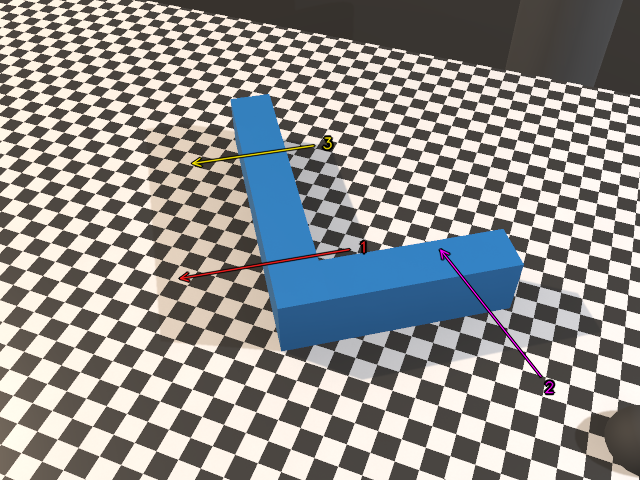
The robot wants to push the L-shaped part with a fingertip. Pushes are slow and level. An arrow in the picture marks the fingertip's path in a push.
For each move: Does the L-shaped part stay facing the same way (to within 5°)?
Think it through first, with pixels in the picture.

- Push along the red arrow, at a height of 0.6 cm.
Center of mass: (322, 233)
Path: (349, 249) to (180, 278)
Looking along the push, its line passes 0.5 cm left of the center of mass.
Pushing on the left turns it clockwise.
Answer: No.
